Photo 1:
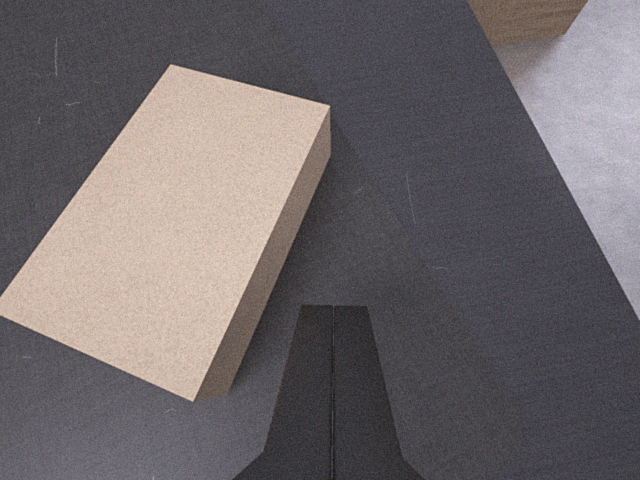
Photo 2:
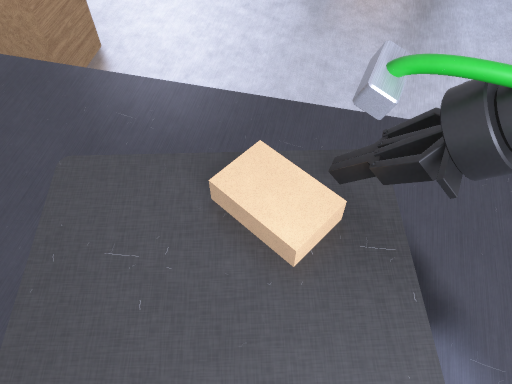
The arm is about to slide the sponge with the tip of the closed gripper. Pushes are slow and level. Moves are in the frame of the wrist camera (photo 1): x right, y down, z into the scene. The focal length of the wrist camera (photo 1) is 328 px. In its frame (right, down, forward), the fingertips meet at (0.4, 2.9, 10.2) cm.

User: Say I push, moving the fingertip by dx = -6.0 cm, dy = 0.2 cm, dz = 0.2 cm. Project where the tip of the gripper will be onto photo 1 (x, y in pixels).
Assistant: (143, 335)

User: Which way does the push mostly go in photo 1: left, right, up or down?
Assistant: left

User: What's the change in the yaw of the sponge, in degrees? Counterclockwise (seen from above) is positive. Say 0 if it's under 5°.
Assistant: -29
